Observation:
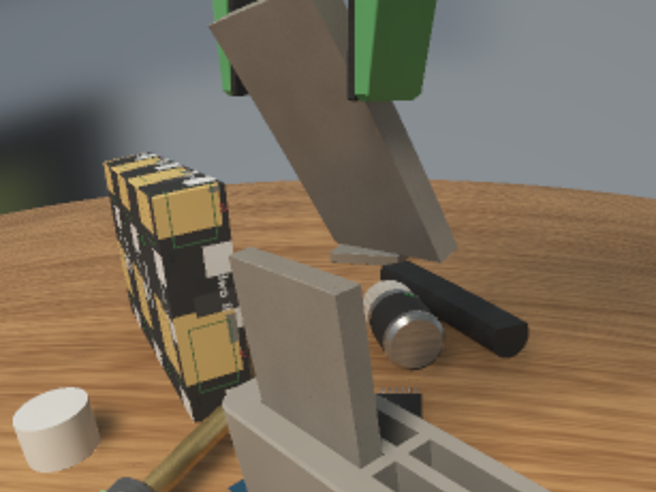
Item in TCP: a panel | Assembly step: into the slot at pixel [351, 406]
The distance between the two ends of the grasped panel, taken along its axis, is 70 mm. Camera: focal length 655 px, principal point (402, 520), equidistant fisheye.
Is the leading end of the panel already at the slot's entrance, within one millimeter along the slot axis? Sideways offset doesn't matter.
No
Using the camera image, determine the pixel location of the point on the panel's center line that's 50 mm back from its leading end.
(303, 75)
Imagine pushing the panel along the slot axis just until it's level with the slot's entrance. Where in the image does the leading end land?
(402, 358)
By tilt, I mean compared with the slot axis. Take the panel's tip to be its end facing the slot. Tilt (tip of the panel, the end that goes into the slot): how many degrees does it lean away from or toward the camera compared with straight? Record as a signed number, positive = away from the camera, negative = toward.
8°
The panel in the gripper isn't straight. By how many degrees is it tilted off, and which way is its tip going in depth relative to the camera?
8°, tip away from the camera
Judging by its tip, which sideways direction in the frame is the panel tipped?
Right
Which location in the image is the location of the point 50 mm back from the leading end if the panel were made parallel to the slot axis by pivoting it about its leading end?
(373, 52)
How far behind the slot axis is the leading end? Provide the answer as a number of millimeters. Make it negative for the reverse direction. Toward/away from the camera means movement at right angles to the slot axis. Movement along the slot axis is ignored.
21.5
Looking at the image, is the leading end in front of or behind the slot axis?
Behind
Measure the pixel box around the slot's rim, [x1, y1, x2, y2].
[292, 373, 419, 446]
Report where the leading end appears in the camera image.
(392, 245)
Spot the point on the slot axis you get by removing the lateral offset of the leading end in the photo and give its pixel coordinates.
(332, 283)
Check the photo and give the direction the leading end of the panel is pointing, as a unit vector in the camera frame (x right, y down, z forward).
[0.38, 0.54, 0.75]
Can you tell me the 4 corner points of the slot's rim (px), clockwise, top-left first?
(292, 384), (313, 373), (419, 433), (396, 446)
